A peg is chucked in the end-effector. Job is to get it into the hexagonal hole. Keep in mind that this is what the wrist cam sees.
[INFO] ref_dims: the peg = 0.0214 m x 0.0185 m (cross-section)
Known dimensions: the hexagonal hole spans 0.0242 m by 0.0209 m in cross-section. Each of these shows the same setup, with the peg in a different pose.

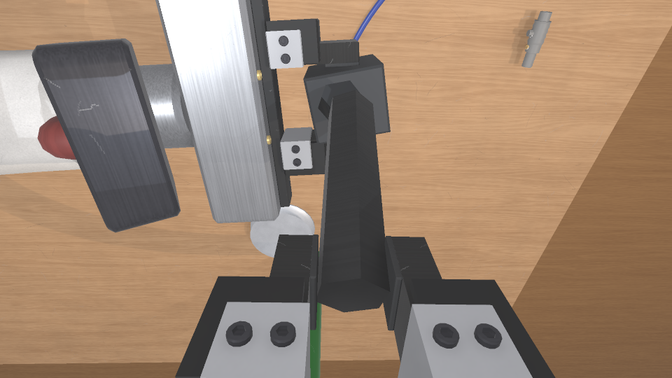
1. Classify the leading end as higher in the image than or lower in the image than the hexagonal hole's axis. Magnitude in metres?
0.001 m higher
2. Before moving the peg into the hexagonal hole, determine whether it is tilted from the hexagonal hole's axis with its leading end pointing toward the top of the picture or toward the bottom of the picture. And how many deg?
18.8° up
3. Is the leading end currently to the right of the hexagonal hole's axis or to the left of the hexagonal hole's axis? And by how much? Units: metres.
0.004 m right

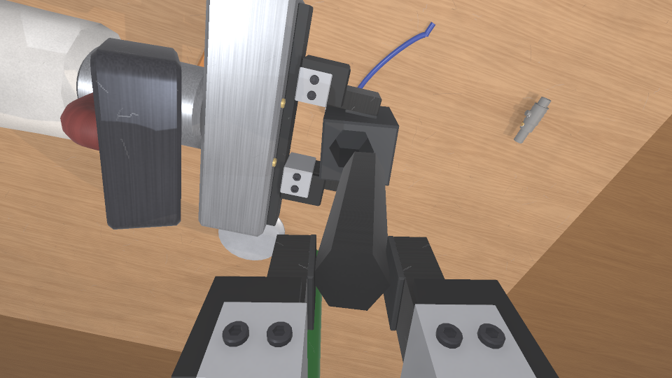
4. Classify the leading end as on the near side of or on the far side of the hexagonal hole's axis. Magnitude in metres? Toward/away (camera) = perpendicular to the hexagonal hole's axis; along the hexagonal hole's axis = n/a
0.008 m to the far side
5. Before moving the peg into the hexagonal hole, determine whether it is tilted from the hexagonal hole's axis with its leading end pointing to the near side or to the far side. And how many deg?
3.7° to the far side
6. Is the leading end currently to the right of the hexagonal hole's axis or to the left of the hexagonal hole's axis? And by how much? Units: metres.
0.006 m right

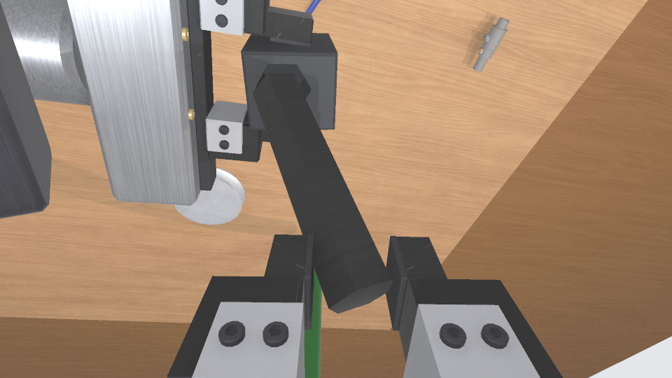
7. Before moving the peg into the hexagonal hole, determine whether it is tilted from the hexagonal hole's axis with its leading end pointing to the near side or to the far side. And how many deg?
18.2° to the near side
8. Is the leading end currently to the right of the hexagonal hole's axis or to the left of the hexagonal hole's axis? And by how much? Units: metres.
0.002 m left

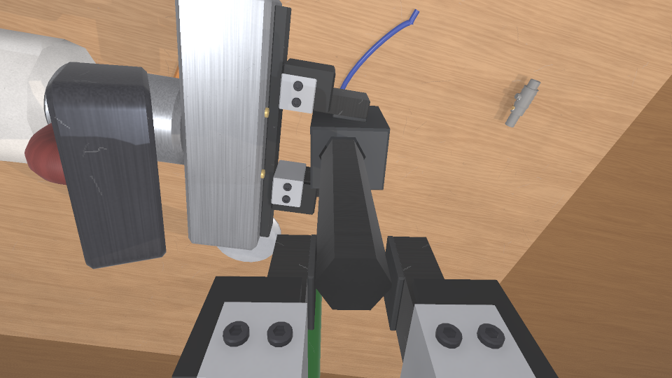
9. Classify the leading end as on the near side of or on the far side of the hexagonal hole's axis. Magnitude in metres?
0.000 m
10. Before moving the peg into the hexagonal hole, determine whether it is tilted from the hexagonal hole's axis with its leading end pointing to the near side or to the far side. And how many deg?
0.0°
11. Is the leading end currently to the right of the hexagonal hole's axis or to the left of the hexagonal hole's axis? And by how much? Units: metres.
0.000 m

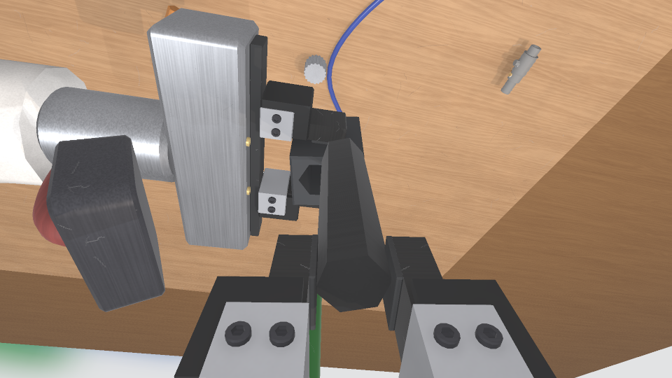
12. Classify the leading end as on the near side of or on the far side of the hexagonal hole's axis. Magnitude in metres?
0.018 m to the near side
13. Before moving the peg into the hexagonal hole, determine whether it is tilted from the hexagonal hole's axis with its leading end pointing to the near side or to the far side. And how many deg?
11.8° to the far side
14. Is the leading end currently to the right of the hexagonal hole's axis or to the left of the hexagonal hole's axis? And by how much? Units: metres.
0.012 m right

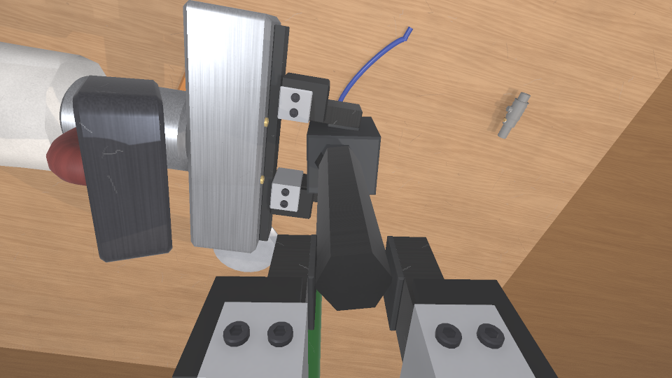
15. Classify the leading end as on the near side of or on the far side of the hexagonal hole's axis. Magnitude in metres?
0.003 m to the near side
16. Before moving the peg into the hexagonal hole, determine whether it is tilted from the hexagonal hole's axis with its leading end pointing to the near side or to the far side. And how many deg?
0.6° to the far side
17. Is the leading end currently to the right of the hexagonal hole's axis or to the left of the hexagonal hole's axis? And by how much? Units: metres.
0.001 m right

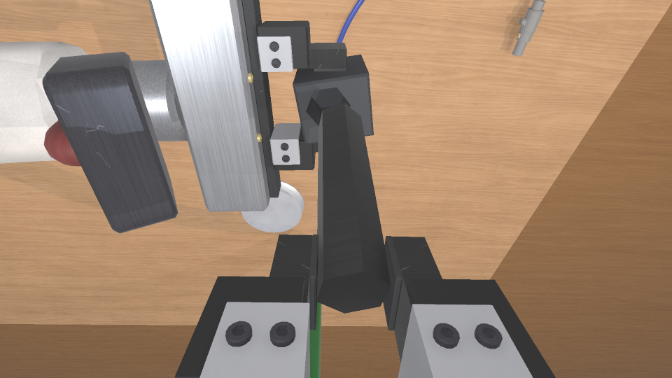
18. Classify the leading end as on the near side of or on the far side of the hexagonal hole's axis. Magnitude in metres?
0.000 m
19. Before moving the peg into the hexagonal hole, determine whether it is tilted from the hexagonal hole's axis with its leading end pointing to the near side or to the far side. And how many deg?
8.3° to the near side
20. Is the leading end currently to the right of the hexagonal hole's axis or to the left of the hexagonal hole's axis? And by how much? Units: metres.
0.005 m right

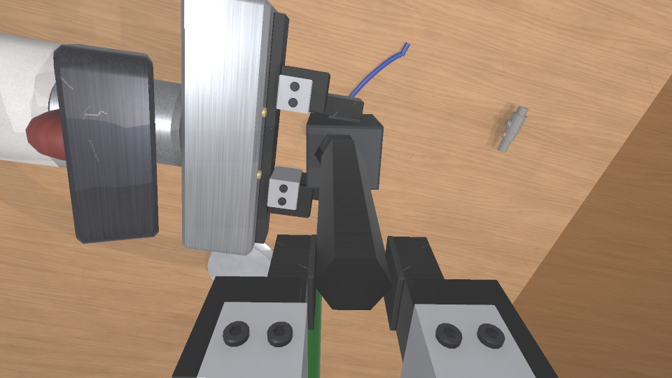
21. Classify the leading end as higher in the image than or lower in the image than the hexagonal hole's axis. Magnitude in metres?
0.000 m
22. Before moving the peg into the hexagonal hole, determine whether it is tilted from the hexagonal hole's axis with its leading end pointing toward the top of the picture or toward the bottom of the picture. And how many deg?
7.2° up
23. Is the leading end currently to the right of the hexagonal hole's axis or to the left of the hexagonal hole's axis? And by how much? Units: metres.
0.002 m right
